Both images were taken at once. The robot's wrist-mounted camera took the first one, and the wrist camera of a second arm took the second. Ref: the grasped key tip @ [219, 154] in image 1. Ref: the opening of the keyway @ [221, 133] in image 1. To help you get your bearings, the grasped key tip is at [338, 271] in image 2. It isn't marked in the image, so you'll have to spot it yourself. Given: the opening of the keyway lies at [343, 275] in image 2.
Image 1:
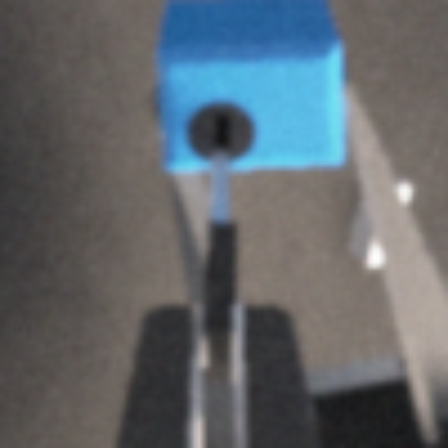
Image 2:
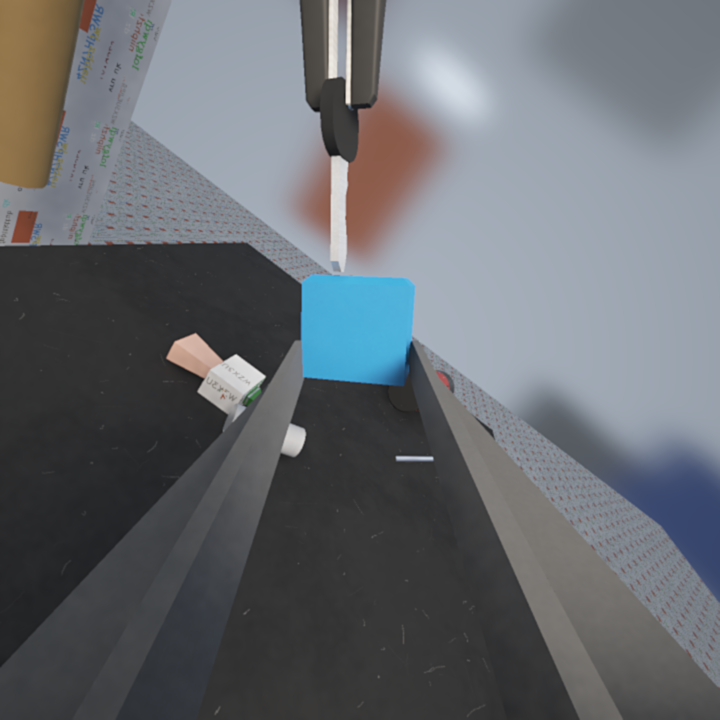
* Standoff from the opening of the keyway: 1.1 mm
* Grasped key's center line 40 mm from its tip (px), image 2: [341, 119]
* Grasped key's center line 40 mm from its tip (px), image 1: [218, 301]
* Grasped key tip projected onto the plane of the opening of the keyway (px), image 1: [219, 151]
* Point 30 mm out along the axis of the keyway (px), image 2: [345, 169]
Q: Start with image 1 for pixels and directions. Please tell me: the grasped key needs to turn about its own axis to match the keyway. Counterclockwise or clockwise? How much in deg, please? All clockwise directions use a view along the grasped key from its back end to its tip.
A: Unclear from this view: probably between 8.0 degrees clockwise and 24.0 degrees counterclockwise. A closer look or another angle would help.
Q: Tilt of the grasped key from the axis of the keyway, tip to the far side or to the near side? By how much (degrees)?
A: Near side, 2.1 degrees
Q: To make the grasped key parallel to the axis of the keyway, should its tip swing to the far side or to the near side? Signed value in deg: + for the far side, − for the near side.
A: +2.1
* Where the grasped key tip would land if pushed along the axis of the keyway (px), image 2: [338, 275]
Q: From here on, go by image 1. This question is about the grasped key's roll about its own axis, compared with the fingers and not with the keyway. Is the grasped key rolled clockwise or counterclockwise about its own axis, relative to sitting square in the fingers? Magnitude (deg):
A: Hard to tell from this view: probably between 27.0 degrees clockwise and 4.0 degrees counterclockwise. A closer look or another angle would help.
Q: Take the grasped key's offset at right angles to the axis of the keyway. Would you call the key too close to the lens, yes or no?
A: No
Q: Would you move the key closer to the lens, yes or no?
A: Yes
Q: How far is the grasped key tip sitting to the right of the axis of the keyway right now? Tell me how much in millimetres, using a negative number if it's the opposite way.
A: -0.3
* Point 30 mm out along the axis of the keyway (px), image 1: [220, 224]
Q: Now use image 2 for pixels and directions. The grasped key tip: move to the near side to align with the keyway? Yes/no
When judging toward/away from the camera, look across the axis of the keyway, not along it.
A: No
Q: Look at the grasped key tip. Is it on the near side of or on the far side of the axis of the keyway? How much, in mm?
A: Near side, 3.3 mm
